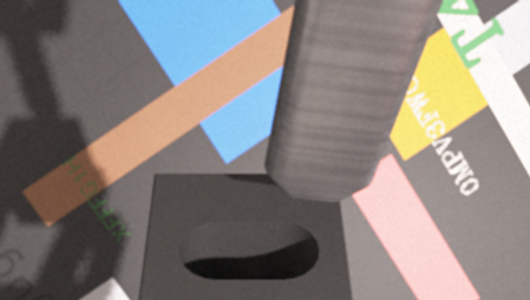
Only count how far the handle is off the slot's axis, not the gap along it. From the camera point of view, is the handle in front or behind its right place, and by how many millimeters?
Behind, 2.0 mm
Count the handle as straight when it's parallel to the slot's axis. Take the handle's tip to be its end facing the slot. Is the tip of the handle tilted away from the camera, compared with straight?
Yes
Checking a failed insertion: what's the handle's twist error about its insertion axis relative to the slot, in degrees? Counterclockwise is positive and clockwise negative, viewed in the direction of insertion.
-2°
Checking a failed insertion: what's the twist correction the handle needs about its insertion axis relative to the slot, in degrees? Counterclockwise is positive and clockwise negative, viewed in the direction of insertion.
2°
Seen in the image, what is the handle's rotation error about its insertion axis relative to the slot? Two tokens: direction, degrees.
clockwise 2
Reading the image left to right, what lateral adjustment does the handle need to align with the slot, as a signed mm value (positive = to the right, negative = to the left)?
-8.5 mm
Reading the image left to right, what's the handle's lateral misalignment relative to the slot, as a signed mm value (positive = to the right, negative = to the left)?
+8.5 mm
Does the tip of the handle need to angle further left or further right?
Further right
